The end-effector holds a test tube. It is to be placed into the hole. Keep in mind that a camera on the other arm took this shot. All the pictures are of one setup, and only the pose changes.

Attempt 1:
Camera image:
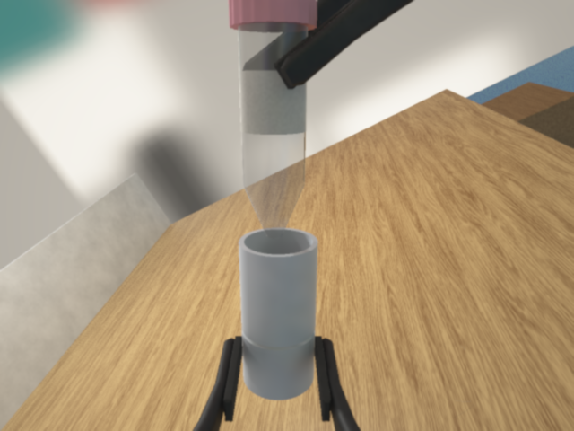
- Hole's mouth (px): (278, 240)

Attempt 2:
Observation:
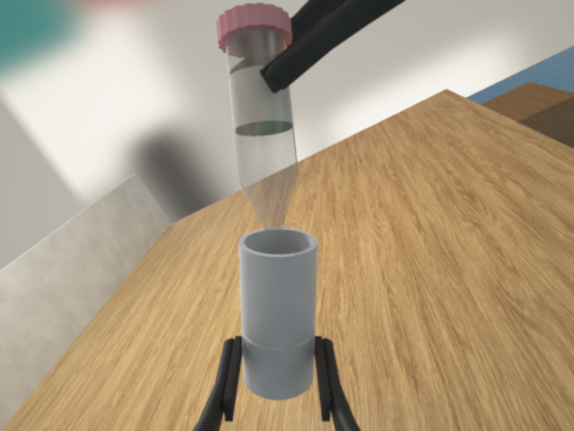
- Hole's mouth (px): (278, 240)
